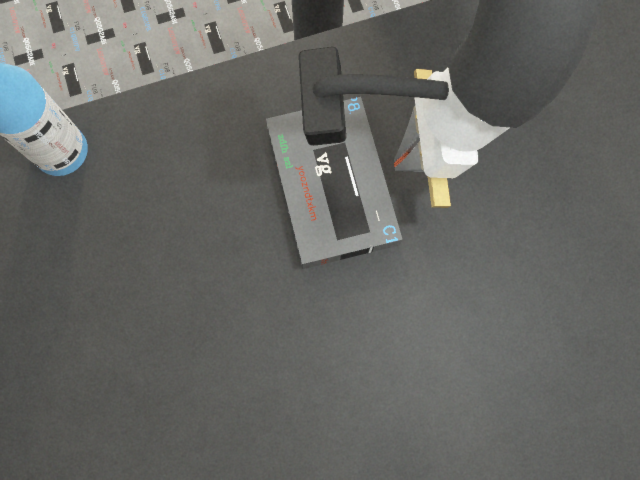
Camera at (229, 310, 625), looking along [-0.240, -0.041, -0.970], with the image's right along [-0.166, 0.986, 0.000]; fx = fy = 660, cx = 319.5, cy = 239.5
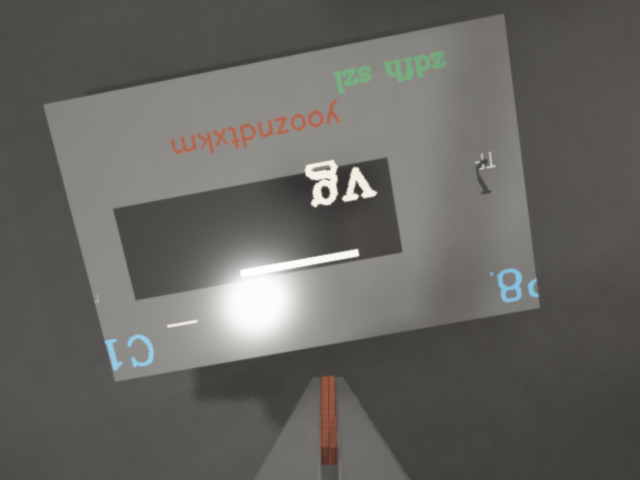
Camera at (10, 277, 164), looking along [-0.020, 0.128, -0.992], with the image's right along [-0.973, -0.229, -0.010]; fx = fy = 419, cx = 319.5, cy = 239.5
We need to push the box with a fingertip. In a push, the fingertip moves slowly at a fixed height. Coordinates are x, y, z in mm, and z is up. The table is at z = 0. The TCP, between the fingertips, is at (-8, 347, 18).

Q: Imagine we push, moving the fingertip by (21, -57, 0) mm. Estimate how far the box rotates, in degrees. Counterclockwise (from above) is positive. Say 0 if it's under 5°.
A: 0
